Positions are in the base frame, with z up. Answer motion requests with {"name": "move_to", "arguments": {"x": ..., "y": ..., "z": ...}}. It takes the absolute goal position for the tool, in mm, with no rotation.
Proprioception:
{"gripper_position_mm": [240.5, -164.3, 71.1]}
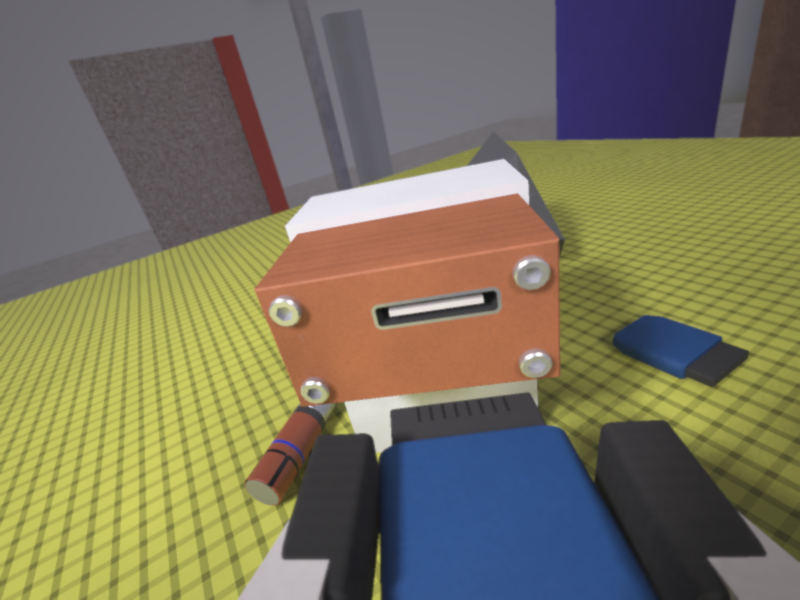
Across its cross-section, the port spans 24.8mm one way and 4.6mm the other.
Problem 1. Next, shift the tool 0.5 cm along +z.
{"name": "move_to", "arguments": {"x": 240.5, "y": -164.3, "z": 76.1}}
